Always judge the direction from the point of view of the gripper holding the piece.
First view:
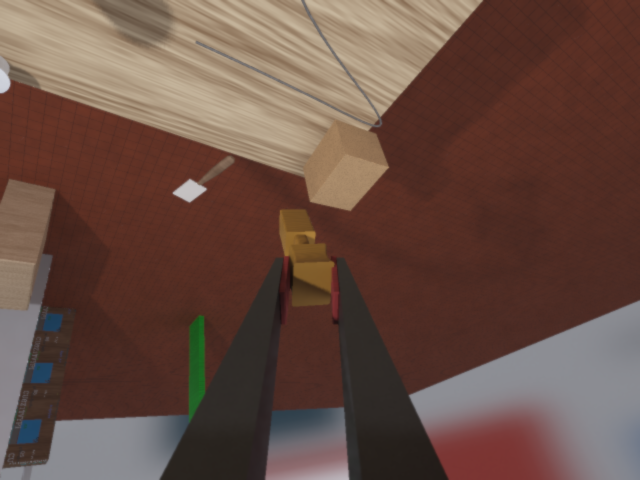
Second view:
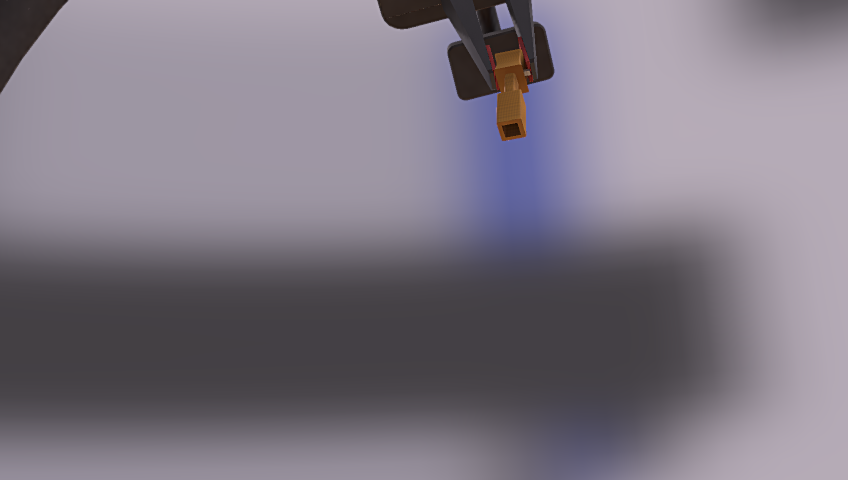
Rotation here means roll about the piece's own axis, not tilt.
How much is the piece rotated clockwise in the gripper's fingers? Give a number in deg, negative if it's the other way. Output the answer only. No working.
4
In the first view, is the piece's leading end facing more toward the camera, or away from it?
away
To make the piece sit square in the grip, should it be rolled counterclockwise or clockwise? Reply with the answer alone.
counterclockwise
